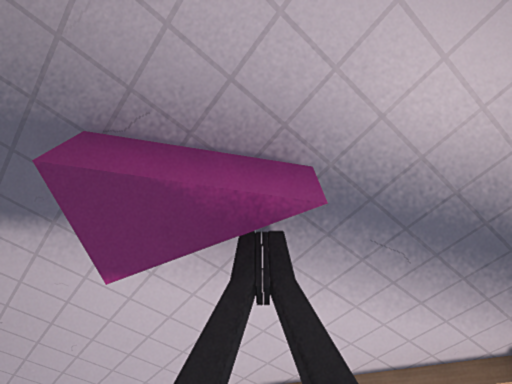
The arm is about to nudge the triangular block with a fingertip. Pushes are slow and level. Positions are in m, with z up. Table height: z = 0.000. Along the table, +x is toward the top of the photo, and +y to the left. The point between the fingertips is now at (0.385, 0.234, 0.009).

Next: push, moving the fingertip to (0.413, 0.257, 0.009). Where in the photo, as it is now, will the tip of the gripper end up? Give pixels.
(206, 186)

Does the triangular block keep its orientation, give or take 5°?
No

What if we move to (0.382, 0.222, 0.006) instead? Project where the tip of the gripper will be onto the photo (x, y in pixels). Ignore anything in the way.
(287, 242)
